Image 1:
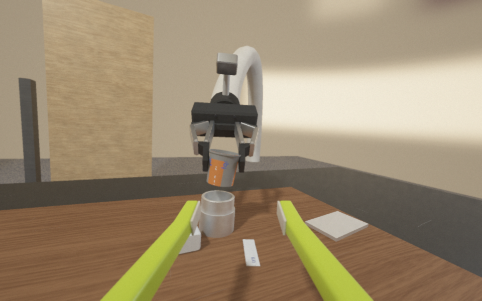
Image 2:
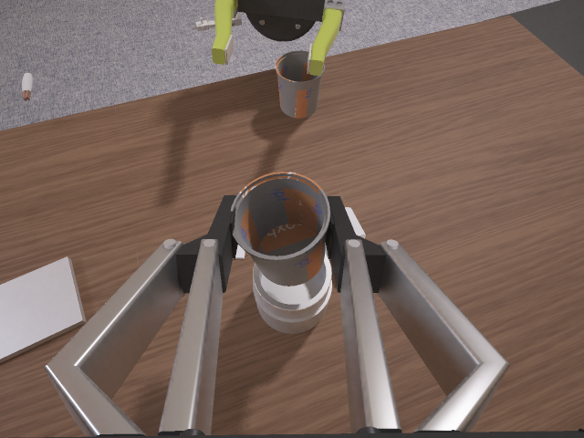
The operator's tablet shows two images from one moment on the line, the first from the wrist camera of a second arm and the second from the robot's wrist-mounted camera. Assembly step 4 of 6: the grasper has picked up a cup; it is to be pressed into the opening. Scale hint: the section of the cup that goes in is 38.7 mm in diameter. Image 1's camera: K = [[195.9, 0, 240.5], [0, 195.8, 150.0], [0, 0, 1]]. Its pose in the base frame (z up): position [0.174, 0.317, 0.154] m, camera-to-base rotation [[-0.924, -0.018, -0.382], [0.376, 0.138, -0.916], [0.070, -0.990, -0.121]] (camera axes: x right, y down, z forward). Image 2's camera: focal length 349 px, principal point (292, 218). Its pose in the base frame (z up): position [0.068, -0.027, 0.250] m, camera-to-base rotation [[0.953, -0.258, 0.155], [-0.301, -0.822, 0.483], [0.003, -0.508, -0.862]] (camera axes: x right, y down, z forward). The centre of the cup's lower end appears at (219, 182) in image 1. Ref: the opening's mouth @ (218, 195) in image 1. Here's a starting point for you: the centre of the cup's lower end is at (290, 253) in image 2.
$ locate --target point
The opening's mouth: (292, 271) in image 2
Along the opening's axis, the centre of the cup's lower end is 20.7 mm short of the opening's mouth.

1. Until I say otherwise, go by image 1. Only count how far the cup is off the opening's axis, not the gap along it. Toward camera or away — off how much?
2.5 mm toward the camera.
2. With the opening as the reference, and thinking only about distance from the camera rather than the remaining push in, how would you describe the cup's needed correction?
Further from the camera
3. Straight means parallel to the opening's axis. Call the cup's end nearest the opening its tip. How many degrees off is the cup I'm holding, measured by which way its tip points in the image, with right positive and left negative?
-6°
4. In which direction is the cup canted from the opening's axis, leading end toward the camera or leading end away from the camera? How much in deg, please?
Toward, 1°
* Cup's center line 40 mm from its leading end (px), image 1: (224, 155)
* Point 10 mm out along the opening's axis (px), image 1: (218, 189)
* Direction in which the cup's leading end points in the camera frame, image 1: [-0.18, 0.98, 0.09]
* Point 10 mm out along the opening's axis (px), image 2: (292, 264)
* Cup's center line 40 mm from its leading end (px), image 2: (280, 218)
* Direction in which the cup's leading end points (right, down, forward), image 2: [0.11, 0.49, 0.87]
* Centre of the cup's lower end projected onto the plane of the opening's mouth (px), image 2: (290, 267)
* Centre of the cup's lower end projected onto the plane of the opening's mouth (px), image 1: (219, 196)
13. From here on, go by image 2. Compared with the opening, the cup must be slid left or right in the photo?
Right
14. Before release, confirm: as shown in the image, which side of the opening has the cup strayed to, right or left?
Left
